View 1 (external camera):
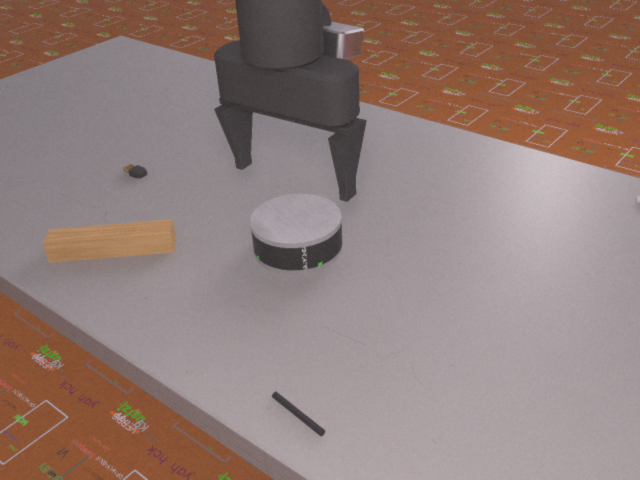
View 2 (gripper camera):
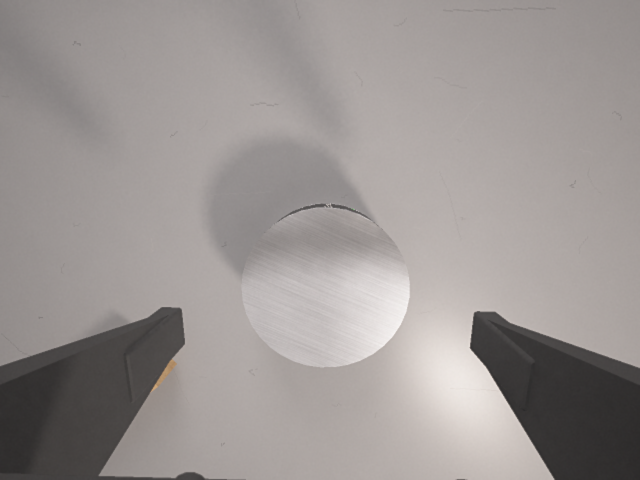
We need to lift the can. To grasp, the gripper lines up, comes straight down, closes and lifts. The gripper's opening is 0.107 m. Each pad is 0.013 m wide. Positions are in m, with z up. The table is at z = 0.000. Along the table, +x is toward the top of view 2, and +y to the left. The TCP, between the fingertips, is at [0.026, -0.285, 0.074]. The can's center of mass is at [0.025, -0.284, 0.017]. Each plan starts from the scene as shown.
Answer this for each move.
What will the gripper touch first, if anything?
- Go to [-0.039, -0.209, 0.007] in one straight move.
The can
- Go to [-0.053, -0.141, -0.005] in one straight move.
The can
